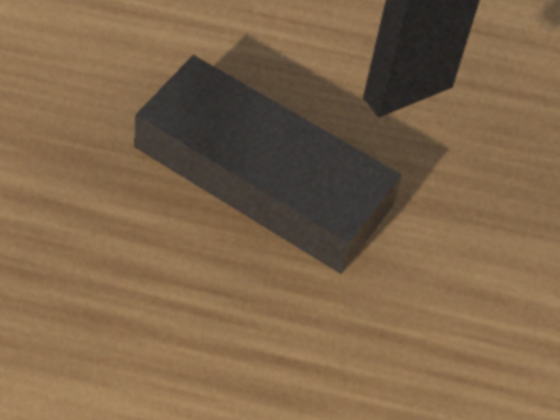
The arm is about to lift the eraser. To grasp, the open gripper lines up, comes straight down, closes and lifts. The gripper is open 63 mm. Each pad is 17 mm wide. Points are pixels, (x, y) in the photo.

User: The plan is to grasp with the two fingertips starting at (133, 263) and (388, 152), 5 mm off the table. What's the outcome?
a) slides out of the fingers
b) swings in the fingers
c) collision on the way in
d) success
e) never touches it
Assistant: d
